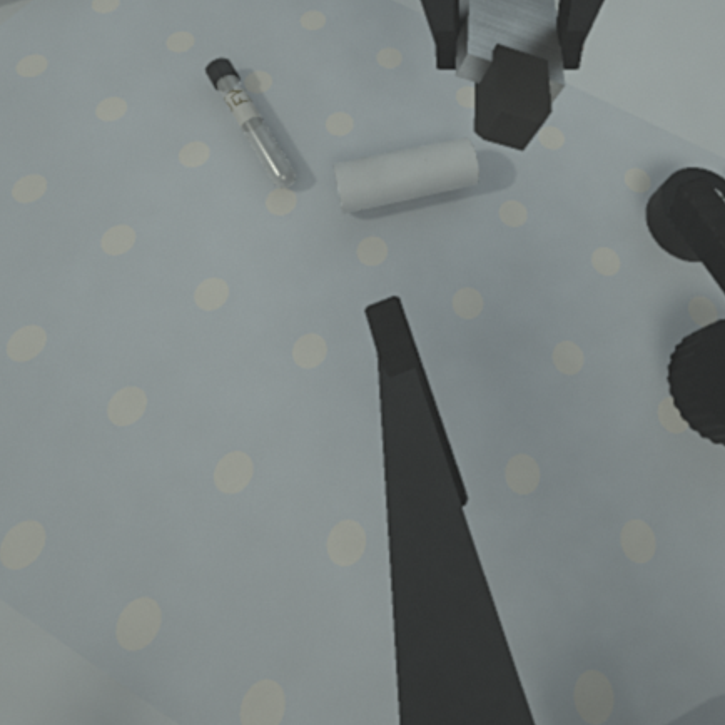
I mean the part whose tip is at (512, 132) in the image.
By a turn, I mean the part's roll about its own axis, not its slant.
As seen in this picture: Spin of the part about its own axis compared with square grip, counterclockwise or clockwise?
clockwise

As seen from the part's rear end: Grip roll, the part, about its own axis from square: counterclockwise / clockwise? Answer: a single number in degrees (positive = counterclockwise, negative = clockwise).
22.3
